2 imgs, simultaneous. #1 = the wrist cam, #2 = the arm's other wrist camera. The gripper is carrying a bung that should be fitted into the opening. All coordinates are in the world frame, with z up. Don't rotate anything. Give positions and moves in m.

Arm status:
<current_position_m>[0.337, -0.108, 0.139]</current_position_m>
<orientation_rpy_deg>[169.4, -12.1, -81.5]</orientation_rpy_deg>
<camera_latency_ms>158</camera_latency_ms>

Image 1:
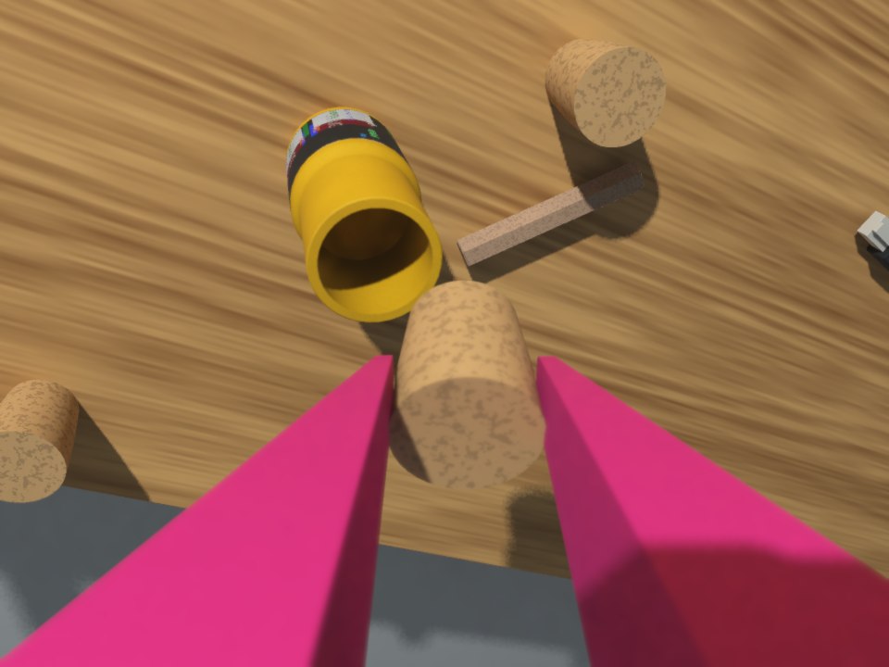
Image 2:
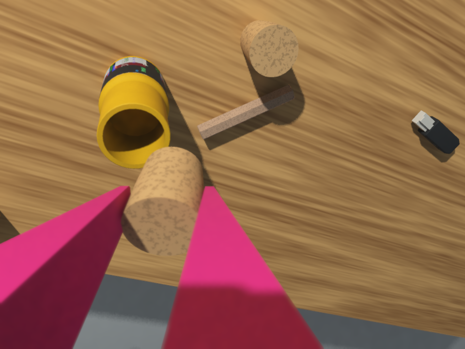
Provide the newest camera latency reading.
158 ms

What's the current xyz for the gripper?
[0.337, -0.108, 0.139]

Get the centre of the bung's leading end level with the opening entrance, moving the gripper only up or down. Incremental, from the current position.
[0.000, 0.000, -0.028]

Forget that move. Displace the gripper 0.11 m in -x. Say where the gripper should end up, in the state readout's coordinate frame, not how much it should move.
[0.227, -0.108, 0.139]
